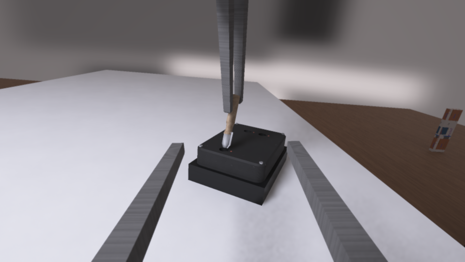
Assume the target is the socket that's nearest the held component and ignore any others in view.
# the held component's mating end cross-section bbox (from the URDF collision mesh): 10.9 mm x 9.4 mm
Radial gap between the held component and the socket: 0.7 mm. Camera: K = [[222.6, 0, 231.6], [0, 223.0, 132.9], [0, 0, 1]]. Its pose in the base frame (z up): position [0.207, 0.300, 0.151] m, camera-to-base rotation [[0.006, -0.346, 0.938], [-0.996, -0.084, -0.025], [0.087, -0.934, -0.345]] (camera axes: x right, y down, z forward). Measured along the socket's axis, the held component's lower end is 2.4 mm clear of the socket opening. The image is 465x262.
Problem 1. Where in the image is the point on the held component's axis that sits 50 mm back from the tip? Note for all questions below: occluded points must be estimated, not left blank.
(234, 105)
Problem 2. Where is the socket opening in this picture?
(223, 149)
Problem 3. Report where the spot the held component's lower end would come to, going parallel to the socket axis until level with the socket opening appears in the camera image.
(224, 149)
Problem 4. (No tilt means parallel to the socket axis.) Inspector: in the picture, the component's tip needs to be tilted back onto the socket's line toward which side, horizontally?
Right
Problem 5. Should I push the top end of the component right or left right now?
Left
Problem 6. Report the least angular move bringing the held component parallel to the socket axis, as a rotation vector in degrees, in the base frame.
[-8, -16, 0]
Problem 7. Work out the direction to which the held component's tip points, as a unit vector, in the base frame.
[-0.27, 0.13, -0.95]
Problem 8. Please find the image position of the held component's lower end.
(225, 147)
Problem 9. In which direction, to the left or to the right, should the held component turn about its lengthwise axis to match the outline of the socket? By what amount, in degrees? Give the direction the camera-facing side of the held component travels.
Can't tell exactly from this view: probably between 23° left and 27° right. A closer look or another angle would help.
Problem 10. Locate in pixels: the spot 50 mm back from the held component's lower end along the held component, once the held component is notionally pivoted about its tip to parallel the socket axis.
(228, 105)
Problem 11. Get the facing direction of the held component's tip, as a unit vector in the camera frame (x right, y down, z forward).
[-0.22, 0.97, 0.07]
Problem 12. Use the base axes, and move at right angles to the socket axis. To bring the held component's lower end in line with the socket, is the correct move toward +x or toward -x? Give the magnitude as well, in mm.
Unclear from this view: probably between 11.0 mm -x and 1.0 mm +x. I'd look again from closer, or from another side.
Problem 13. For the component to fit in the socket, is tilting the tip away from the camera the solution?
Yes
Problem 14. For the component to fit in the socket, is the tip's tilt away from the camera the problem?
No
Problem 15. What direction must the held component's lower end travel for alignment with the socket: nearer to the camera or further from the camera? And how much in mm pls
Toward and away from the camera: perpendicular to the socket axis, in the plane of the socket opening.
Unclear from this view: somewhere between 7.0 mm nearer and 5.0 mm further. I'd look again from closer, or from another side.
